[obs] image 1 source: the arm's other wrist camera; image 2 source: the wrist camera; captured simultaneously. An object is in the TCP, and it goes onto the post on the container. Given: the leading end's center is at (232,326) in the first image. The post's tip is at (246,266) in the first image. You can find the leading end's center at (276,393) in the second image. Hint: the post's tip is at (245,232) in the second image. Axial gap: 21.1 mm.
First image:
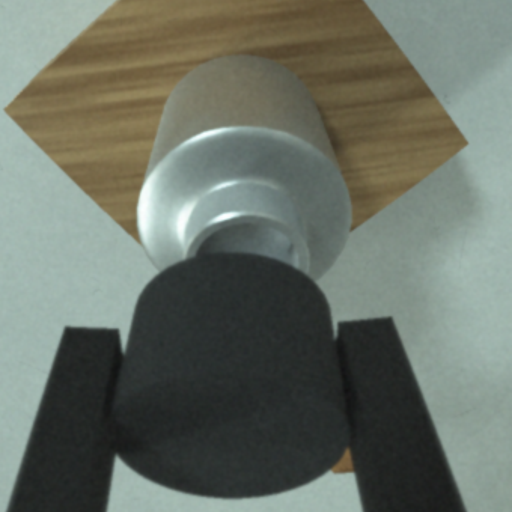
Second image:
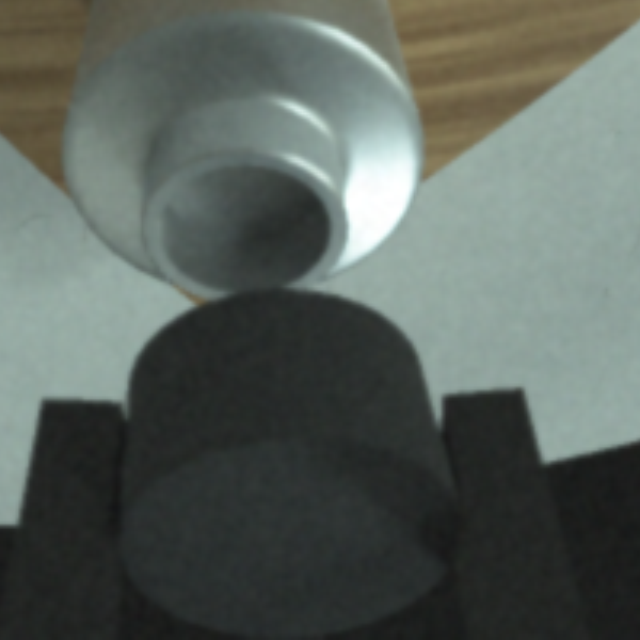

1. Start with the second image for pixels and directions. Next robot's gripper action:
Swing the object's tail end 2° to the far side, pivoting on its leading end. Move the object 2.4 mm left and 5.0 mm to the near side. Then push it straight on.
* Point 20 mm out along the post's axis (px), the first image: (249,344)
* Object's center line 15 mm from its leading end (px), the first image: (229,408)
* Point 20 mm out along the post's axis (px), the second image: (248,352)
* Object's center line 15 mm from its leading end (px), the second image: (287,500)
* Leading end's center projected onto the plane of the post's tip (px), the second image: (268,265)
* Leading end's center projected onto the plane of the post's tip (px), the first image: (232,243)
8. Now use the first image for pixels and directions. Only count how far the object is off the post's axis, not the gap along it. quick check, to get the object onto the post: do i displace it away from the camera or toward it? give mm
away from the camera, 5.0 mm
